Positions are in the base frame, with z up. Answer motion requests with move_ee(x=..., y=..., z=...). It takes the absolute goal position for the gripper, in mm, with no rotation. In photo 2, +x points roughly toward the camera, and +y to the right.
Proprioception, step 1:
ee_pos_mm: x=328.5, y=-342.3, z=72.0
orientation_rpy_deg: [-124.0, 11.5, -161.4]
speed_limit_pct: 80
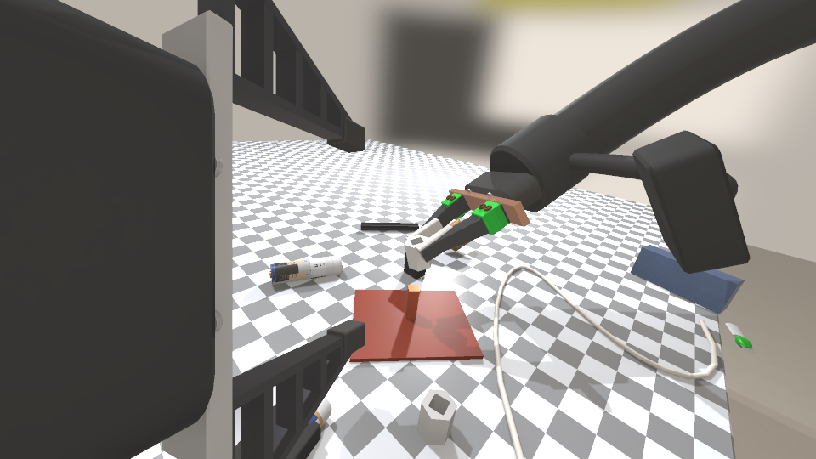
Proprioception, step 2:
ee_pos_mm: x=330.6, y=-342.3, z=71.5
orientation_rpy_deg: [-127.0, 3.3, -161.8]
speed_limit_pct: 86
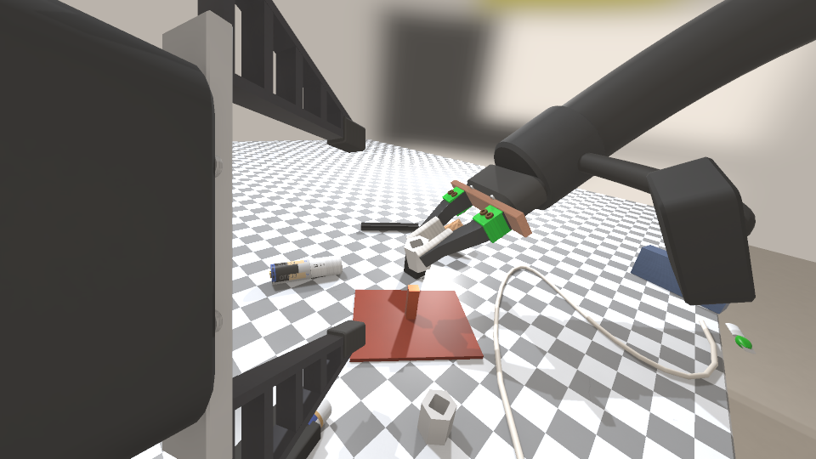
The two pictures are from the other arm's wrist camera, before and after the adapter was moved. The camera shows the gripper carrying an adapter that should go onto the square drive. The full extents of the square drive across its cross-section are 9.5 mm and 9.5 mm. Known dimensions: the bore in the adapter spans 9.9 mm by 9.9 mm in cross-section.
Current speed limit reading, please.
86%
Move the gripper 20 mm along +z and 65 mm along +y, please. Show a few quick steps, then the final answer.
Now at x=330.6, y=-342.3, z=71.5
Move by x=0.0, y=65.0, z=20.0
x: 330.6 + 0.0 = 330.6
y: -342.3 + 65.0 = -277.3
z: 71.5 + 20.0 = 91.5
=> move_ee(x=330.6, y=-277.3, z=91.5)
